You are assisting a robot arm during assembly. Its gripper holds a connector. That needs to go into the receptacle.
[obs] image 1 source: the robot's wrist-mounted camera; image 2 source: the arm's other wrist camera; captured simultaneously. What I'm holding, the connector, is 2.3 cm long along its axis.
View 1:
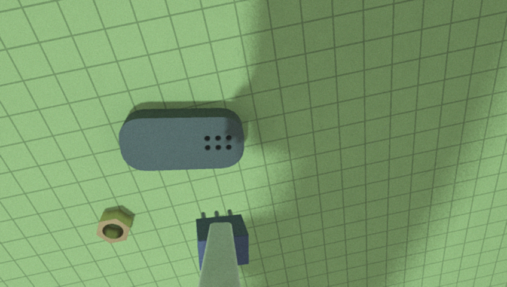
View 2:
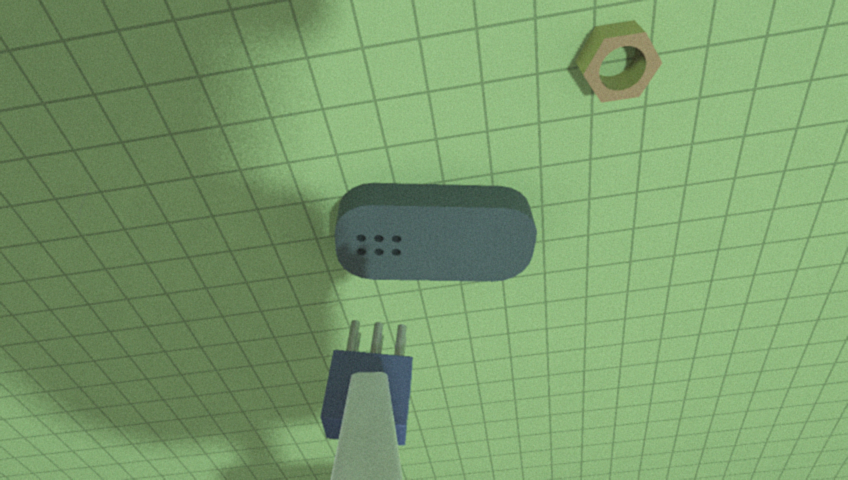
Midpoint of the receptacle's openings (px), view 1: (218, 142)
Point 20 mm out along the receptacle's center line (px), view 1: (219, 165)
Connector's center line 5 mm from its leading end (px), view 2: (376, 350)
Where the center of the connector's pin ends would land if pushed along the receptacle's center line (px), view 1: (215, 162)
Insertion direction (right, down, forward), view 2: [-0.02, -0.64, 0.77]

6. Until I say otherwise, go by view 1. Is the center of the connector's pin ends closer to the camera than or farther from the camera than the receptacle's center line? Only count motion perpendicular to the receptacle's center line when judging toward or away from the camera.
Farther
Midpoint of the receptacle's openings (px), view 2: (378, 246)
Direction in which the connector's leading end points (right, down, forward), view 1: [-0.21, -0.27, 0.94]
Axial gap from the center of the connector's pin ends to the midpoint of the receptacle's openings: 42 mm
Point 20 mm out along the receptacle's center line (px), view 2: (375, 295)
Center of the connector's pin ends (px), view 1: (216, 218)
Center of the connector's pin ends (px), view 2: (379, 330)

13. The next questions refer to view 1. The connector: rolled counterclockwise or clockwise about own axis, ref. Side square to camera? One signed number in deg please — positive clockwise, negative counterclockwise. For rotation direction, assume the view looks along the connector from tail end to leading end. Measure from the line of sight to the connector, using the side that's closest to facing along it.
+9

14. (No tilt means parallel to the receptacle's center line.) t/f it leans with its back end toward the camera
true
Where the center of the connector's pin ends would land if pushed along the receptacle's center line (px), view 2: (384, 216)

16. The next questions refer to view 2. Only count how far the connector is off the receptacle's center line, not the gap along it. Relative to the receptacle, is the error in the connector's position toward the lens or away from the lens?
Toward the lens

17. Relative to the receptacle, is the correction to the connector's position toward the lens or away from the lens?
Away from the lens
